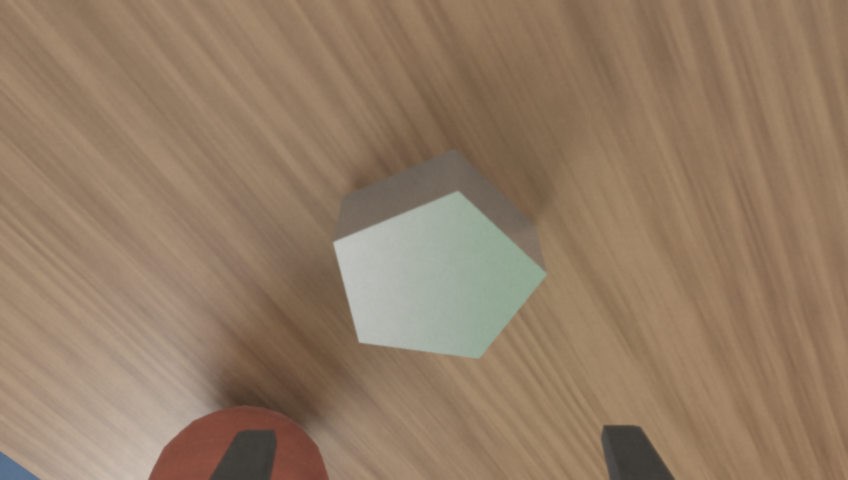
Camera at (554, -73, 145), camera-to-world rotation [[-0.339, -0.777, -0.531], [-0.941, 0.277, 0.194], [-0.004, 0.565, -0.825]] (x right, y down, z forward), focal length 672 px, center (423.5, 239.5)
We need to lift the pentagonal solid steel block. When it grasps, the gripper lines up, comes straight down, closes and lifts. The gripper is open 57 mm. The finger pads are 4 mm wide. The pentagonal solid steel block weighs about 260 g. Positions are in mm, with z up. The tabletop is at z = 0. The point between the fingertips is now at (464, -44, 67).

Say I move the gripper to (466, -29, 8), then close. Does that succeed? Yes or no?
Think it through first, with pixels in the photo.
Open fingertips: (264, 253) and (491, 249)
Their height above the table: 8 mm
Way in: a finger hits the pentagonal solid steel block at (496, 274).
Answer: No

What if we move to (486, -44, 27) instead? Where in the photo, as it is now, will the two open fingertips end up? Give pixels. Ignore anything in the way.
(267, 215) and (542, 210)

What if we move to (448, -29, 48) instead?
(266, 424) and (531, 421)
